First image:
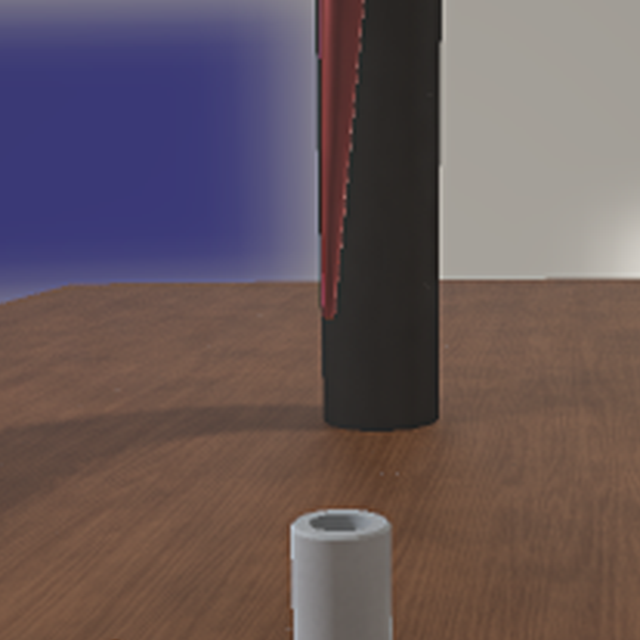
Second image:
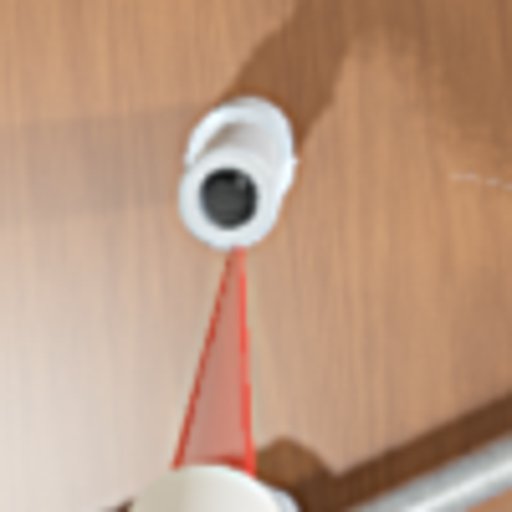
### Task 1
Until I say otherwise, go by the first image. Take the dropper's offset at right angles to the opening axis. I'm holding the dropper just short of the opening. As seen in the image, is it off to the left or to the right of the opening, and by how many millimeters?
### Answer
To the left, 0.8 mm

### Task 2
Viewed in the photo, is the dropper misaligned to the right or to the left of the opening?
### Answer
Left

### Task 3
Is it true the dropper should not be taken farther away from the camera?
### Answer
Yes

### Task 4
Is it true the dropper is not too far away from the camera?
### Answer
No

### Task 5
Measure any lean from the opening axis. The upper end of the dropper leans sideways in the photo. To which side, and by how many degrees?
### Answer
Right, 4°

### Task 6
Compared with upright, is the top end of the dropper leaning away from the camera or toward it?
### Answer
away

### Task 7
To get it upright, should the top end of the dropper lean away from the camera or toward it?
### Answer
toward

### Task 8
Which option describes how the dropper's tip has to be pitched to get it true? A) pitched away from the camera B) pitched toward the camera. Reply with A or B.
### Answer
A
